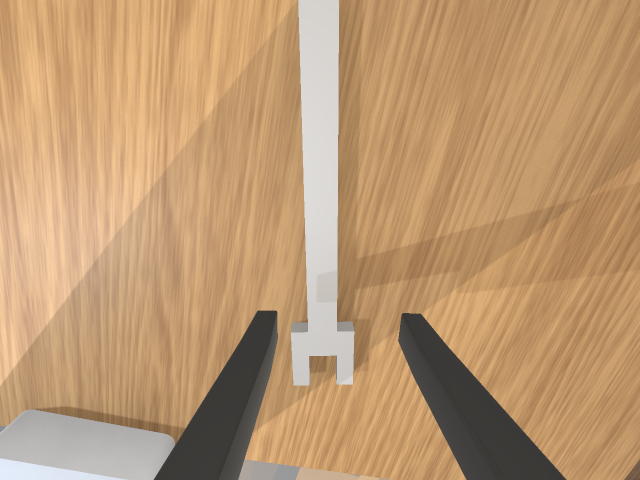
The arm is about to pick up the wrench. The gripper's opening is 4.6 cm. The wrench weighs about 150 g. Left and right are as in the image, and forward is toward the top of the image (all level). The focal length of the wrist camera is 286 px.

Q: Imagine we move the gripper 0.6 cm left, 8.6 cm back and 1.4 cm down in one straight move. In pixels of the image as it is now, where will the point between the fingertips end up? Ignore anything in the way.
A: [322, 455]

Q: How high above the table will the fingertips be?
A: 1.4 cm

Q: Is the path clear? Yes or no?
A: Yes

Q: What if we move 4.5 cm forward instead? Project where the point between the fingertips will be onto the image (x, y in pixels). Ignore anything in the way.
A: [341, 208]

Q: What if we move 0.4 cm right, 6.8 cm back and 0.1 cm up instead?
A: [345, 460]

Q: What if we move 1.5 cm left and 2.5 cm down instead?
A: [301, 294]
